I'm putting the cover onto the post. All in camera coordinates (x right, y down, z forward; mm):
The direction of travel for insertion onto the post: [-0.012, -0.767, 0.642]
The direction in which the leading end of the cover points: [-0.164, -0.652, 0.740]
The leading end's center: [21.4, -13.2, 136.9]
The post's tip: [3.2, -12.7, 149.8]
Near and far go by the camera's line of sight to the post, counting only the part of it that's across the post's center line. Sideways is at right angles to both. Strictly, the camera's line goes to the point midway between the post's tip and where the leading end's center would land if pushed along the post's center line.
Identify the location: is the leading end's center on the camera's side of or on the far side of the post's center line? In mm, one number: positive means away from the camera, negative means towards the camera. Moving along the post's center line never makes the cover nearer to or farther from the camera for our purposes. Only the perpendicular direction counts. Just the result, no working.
-7.7

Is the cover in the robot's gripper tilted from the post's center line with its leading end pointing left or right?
left

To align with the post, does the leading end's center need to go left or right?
left

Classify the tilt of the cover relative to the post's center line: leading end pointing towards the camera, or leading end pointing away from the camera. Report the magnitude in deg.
away, 7 degrees
